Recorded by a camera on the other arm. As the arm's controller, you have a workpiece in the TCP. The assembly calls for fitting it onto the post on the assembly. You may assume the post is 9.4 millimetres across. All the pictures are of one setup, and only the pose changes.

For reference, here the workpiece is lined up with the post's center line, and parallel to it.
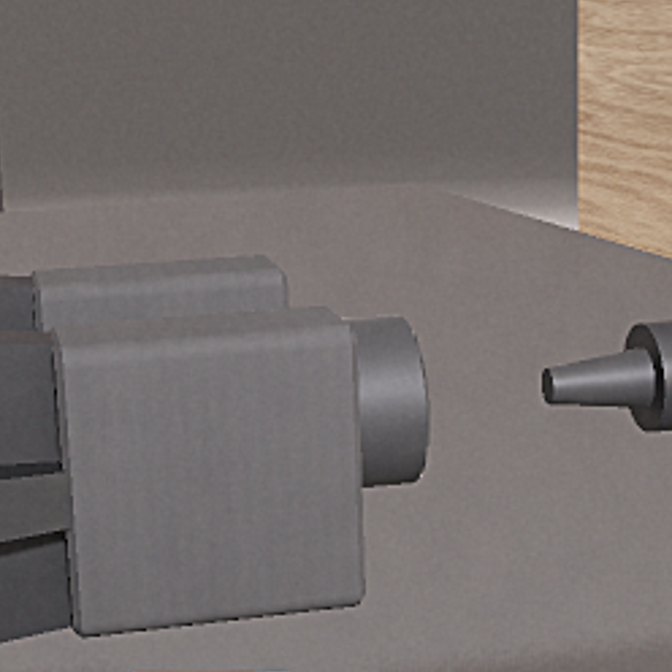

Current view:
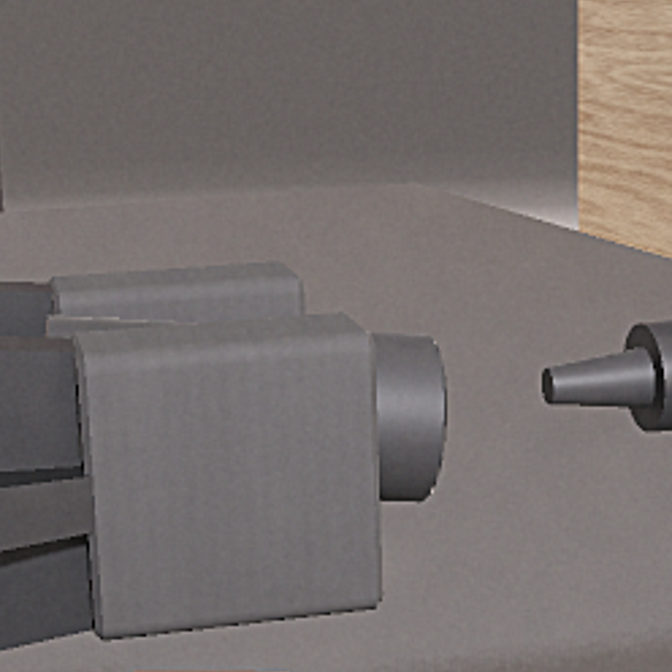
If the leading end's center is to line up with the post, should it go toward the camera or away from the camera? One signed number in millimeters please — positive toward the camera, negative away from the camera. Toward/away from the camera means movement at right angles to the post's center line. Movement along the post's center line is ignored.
0
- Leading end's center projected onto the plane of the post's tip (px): [547, 406]
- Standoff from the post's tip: 10 mm

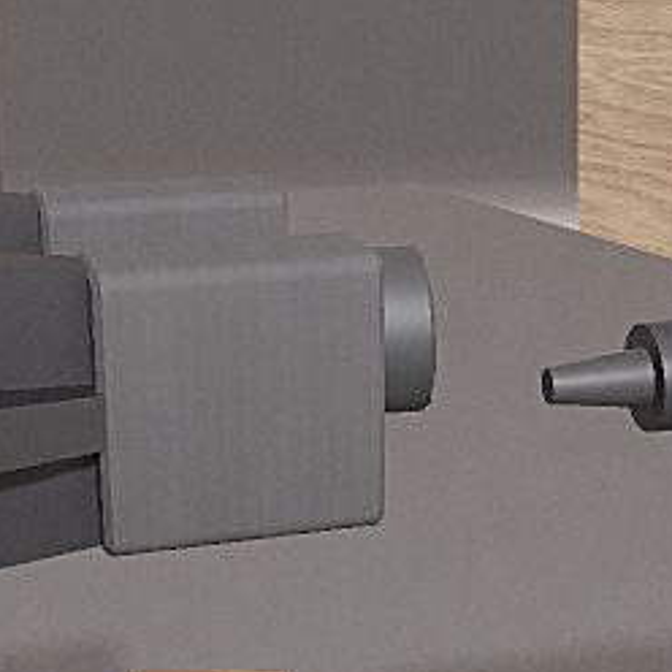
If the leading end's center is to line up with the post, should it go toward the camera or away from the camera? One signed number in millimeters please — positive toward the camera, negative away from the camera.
0
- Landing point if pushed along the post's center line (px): [540, 317]
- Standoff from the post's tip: 10 mm

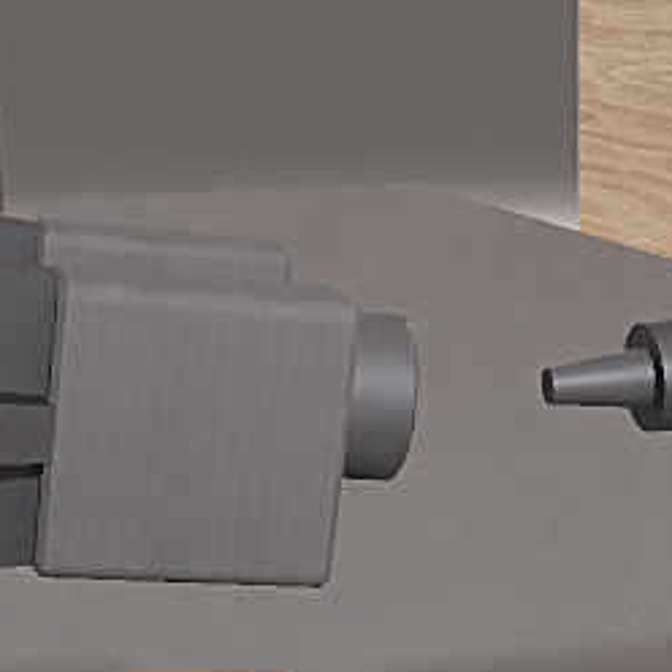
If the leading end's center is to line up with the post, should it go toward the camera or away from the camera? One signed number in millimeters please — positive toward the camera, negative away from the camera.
0
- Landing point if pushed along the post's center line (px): [547, 383]
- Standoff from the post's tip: 12 mm

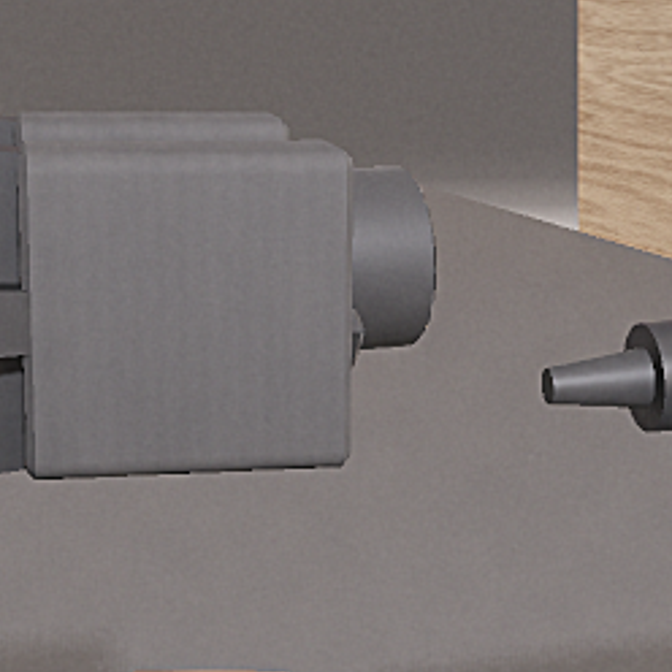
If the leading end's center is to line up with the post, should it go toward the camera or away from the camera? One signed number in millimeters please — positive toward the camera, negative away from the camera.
-8
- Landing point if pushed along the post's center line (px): [570, 244]
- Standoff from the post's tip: 12 mm

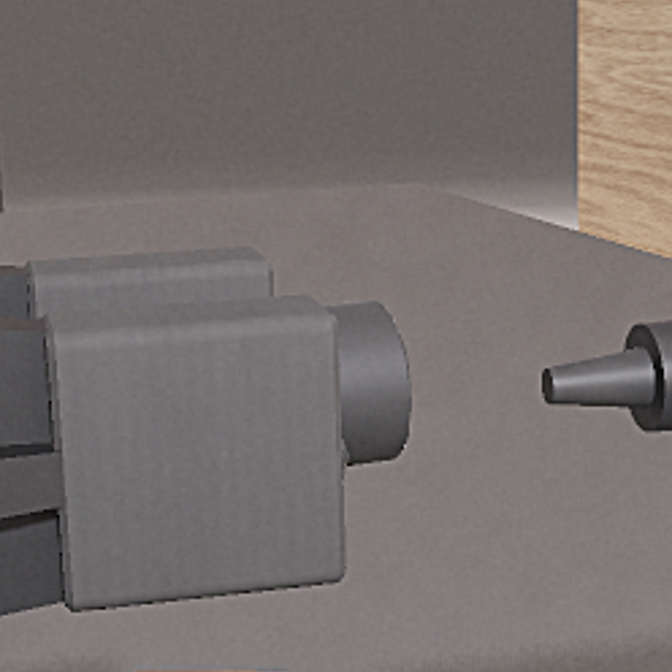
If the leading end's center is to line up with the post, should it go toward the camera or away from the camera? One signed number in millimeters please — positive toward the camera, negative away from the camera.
6
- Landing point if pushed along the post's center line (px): [520, 367]
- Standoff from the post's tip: 11 mm

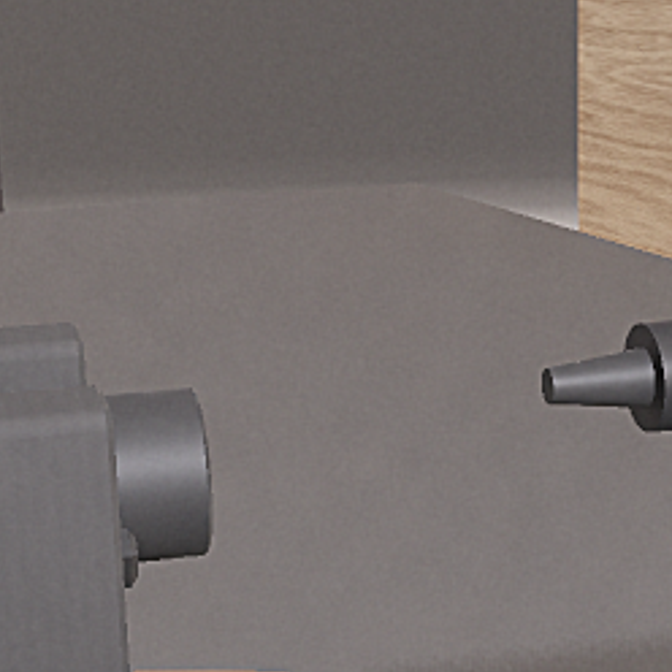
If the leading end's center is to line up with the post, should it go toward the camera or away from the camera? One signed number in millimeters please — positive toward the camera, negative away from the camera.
4
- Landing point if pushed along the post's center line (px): [535, 438]
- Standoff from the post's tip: 27 mm

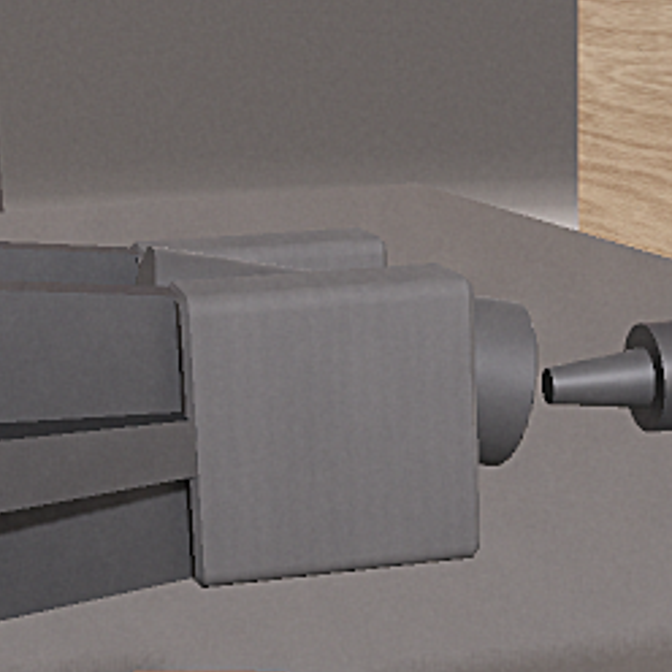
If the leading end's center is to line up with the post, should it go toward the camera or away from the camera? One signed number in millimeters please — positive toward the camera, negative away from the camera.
0
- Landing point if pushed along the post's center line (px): [547, 380]
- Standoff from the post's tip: 3 mm
